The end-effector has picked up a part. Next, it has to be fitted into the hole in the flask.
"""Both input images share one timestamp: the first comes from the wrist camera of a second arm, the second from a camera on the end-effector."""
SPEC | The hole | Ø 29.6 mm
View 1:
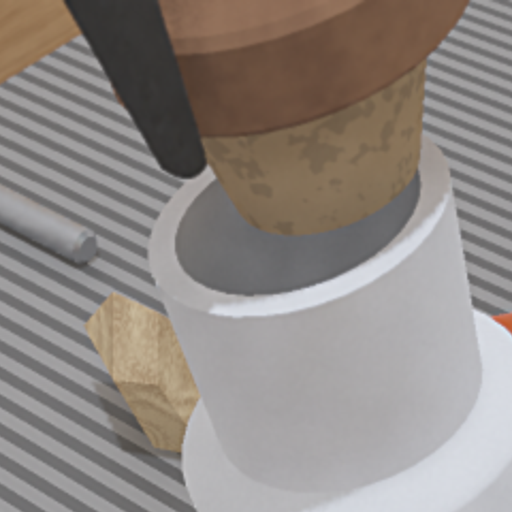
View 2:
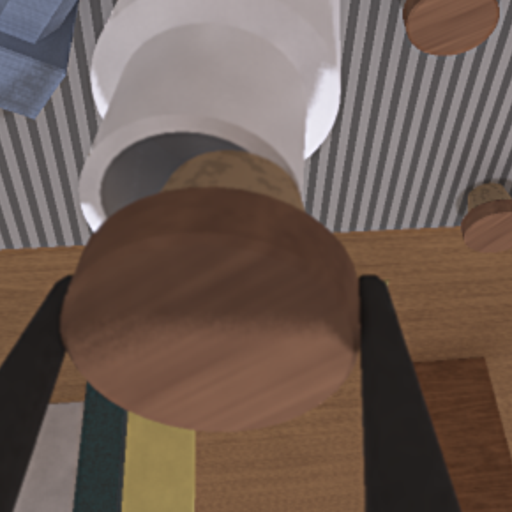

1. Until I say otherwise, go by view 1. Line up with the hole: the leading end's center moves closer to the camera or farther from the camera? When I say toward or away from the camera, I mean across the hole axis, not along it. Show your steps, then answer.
View 1: leading end at (326, 174), hole at (295, 211)
View 2: leading end at (233, 203), hole at (191, 203)
Let g be the gap along the axis, d the offset away from view 1's camera, and s the offset to the right in view 1
s ≈ 4.6 mm
In view 1 it looks 2.8 mm out along the axis: 0.85 g + 0.53 d - 0.01 s = 2.8
In view 2 it looks -1.1 mm out along the axis: 0.7 g - 0.6 d + 0.4 s = -1.1
Solving: g = 0.2 mm, d = 5.1 mm
=> closer

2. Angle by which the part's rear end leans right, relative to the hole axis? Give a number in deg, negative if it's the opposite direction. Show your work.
Leading end at (326, 174)
10 mm back along its center line: (305, 93)
If it were straight, that would be at (305, 93)
The difference has a component of 0.0 px right
At about 9.05 px/mm, that's 0.0 / 9.05 = 0.0 mm
Its rear end leans asin(0.0 / 10) = 0° that way
=> 0

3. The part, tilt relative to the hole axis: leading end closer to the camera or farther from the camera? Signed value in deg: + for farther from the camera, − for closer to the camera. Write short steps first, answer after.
Leading end at (326, 174)
10 mm back along its center line: (305, 93)
If it were straight, that would be at (305, 93)
The difference has a component of 0.0 px closer to the camera
At about 4.64 px/mm, that's 0.0 / 4.64 = 0.0 mm
Its rear end leans asin(0.0 / 10) = 0° that way
=> 0

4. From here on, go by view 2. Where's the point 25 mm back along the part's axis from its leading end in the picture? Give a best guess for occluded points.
(213, 331)

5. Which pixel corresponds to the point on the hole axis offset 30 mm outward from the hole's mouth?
(155, 362)

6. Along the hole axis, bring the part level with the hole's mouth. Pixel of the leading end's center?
(233, 203)

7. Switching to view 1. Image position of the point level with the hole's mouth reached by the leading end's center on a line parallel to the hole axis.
(326, 175)
